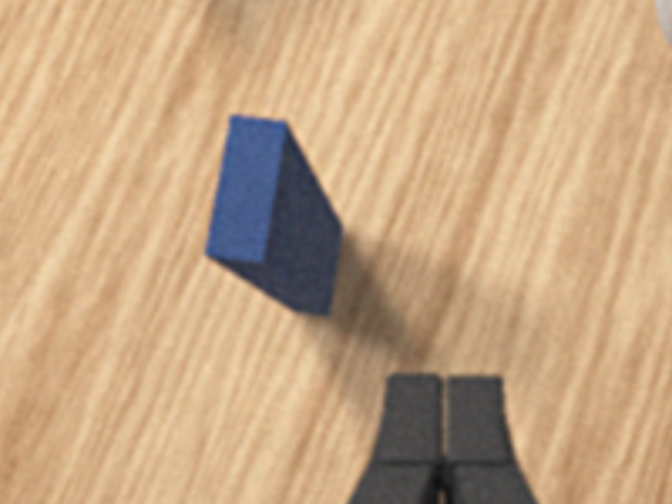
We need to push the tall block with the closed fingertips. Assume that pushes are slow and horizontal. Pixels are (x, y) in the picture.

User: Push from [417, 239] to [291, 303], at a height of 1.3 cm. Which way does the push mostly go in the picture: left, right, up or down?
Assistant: left

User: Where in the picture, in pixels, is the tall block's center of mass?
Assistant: [290, 237]

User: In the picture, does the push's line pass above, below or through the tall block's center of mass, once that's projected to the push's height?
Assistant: Below it

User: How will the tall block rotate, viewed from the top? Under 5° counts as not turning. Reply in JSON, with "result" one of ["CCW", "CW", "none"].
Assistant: {"result": "CW"}
